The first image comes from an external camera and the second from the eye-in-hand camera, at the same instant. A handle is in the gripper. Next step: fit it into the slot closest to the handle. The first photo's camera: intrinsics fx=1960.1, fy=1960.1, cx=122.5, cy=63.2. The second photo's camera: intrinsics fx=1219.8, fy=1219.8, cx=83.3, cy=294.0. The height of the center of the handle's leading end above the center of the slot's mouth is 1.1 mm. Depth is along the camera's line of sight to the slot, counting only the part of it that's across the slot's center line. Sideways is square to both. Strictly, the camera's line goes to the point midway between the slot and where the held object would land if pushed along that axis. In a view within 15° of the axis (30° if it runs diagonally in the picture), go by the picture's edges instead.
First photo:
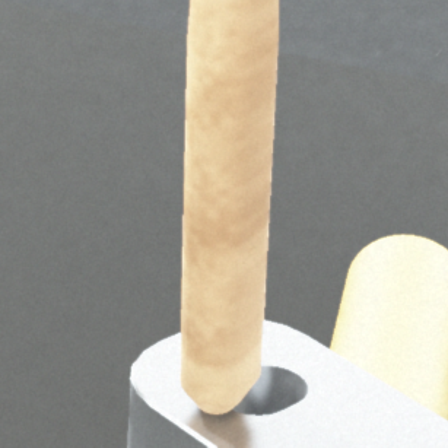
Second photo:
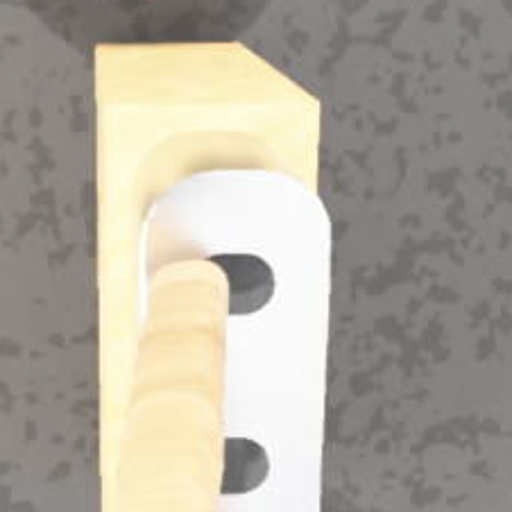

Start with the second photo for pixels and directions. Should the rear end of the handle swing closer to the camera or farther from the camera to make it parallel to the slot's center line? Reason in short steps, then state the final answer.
Leading end at (189, 279)
50 mm back along its center line: (173, 425)
If it were straight, that would be at (224, 393)
The difference has a component of 14.4 px farther from the camera
At about 7.56 px/mm, that's 14.4 / 7.56 = 1.9 mm
Its rear end leans asin(1.9 / 50) = 2° that way, so its leading end points closer to the camera
Answer: Closer
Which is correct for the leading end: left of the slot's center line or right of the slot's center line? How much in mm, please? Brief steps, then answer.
Leading end at (189, 279), slot at (233, 284)
Gap along the axis ≈ 1.1 mm
Pushed straight in, it lands at (189, 277)
Its miss has a component of 39.1 px left
Scale that way ≈ 6.19 px/mm
Offset = 39.1 / 6.19 = 6.3 mm
Answer: Left, 6.3 mm
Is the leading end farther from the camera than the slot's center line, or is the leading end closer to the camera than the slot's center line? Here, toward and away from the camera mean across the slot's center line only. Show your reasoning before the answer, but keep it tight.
The second photo: leading end at (189, 279), slot at (233, 284)
The first photo: leading end at (219, 396), slot at (262, 390)
Let g be the gap along the axis, d the offset away from the second photo's camera, and s the offset to the right in the second photo
s ≈ -6.3 mm
In the second photo it looks -3.4 mm out along the axis: 0.31 g + 0.95 d + 0.05 s = -3.4
In the first photo it looks -1.5 mm out along the axis: 0.84 g - 0.22 d + 0.5 s = -1.5
Solving: g = 1.0 mm, d = -3.6 mm
Answer: Closer
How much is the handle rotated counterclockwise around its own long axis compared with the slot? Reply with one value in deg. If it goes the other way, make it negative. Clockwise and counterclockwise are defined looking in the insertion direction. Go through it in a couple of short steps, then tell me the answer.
Across its leading end, its midline runs from (167, 283) to (212, 276)
Matched to the slot, that would run from (166, 279) to (212, 280)
So it's rolled about 11° counterclockwise
Answer: 11
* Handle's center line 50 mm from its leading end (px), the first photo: (231, 96)
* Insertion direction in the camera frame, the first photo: [-0.04, 0.91, 0.41]
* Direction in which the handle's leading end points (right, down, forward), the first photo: [0.00, 0.84, 0.54]
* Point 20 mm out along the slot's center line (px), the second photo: (249, 322)
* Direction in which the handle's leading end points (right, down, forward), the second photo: [0.12, -0.37, 0.92]
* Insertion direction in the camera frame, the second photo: [0.00, -0.29, 0.96]
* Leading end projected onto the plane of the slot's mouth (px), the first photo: (219, 403)
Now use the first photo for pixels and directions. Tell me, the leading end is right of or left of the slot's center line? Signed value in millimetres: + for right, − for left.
-5.9
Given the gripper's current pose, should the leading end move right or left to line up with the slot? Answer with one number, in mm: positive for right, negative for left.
5.9
